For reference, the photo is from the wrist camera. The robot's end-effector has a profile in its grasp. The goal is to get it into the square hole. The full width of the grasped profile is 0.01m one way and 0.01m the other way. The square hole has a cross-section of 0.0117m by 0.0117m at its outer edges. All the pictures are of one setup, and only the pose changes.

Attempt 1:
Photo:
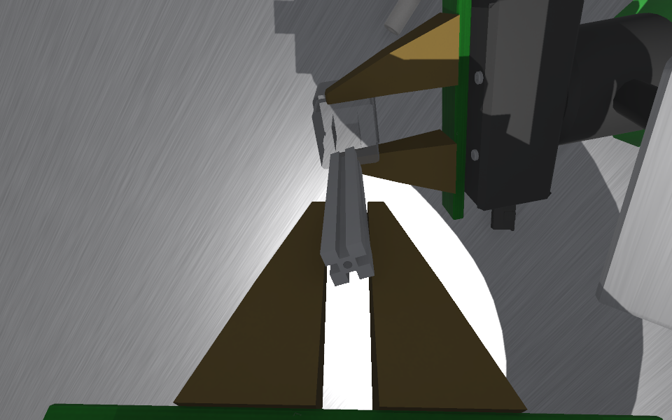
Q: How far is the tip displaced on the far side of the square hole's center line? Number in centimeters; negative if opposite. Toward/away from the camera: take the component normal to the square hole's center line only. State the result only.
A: 0.41
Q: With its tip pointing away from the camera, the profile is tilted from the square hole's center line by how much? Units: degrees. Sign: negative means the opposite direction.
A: 5
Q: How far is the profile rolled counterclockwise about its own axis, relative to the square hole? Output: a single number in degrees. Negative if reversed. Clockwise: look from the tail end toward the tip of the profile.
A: 11
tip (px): (346, 161)
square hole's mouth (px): (346, 138)
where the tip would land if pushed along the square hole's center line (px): (346, 147)

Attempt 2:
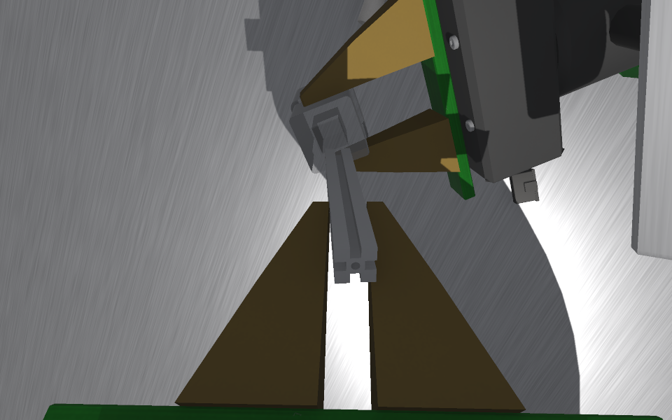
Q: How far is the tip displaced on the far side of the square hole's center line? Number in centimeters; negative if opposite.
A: 0.72
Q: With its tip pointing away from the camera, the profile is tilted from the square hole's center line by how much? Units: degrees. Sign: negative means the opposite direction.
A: 2
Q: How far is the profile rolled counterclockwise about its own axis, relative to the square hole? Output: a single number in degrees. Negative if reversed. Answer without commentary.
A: -20
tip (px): (337, 160)
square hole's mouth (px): (330, 137)
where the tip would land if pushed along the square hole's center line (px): (337, 153)

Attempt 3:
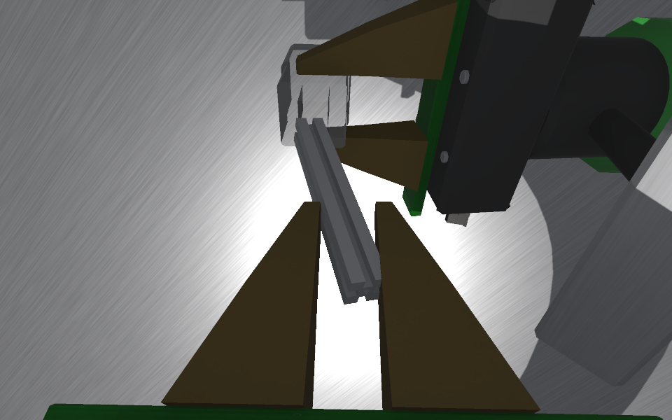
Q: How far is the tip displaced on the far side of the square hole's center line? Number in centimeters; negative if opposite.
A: 0.20
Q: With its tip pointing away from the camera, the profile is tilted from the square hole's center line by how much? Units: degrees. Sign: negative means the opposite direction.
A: -6
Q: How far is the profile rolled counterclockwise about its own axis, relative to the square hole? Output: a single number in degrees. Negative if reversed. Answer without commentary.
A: -7
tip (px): (307, 129)
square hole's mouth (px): (312, 116)
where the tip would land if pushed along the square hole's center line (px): (309, 120)

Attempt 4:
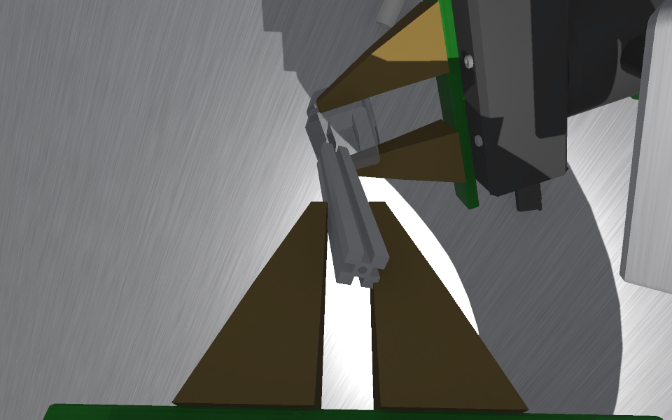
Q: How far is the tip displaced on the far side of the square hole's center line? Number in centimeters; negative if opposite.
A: 0.04
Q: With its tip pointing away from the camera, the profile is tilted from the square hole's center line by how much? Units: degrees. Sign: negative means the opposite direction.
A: 2
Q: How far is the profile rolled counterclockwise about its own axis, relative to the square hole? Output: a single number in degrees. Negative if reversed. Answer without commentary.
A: -35
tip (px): (331, 156)
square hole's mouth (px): (343, 144)
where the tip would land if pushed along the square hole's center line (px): (333, 144)
